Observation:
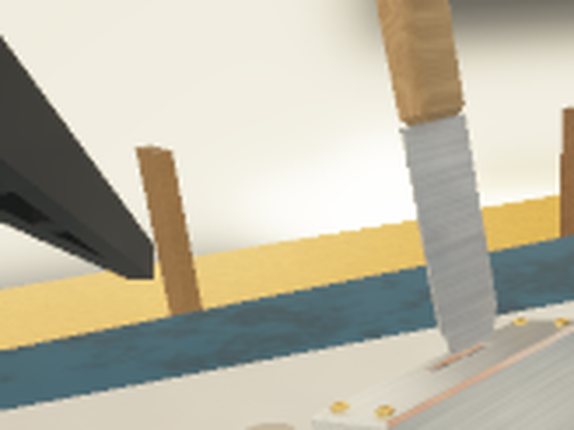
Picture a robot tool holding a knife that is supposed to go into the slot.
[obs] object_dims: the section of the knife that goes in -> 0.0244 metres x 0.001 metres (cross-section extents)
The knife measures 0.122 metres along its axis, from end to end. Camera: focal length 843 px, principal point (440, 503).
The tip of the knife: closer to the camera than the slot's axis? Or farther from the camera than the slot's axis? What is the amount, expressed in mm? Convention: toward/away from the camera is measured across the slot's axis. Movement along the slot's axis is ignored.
Can't tell exactly from this view: somewhere between 14.0 mm closer and 3.0 mm farther. A closer look or another angle would help.

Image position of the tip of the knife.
(473, 344)

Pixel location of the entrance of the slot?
(459, 356)

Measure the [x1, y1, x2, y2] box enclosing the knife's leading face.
[453, 334, 492, 354]

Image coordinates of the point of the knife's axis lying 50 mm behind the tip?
(439, 155)

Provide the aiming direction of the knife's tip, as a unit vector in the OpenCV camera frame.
[0.19, 0.89, 0.42]

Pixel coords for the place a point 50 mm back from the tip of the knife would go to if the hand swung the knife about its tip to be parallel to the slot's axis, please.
(446, 153)

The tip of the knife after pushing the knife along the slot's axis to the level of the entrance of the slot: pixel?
(475, 357)
